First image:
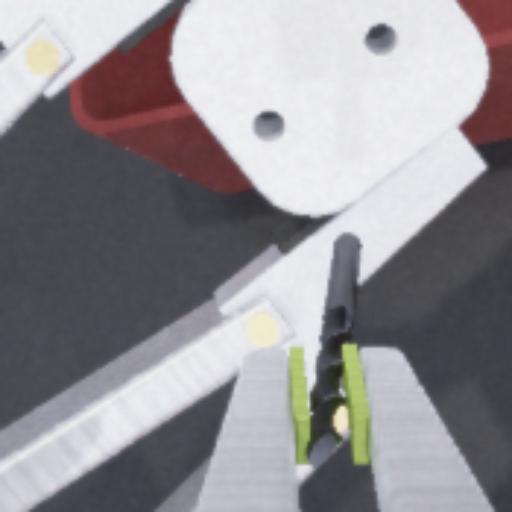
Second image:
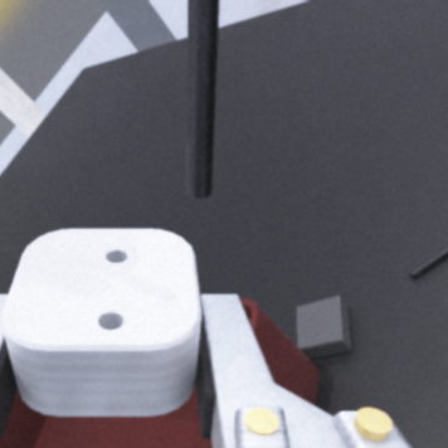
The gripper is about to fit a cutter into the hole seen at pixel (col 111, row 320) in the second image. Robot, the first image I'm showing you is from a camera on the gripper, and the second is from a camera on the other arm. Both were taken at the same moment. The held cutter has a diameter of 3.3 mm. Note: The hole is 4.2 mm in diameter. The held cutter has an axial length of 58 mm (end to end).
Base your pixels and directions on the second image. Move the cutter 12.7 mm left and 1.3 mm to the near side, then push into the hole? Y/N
No. Swing the cutter's rear end 3° right and 4° to the far side, pivoting on its leading end. Then make that move, and slide it straight in.
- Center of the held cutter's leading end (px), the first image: (347, 245)
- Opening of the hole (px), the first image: (269, 126)
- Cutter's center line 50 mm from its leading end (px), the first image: (327, 411)
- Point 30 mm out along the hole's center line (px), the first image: (272, 184)
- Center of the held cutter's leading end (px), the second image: (199, 194)
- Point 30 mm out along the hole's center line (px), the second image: (98, 134)
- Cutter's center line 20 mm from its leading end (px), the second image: (202, 28)
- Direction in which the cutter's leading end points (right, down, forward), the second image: [0.05, 0.72, 0.69]
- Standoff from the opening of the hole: 21.5 mm
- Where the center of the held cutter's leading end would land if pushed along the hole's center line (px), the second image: (190, 314)
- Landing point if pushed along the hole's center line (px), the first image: (338, 197)
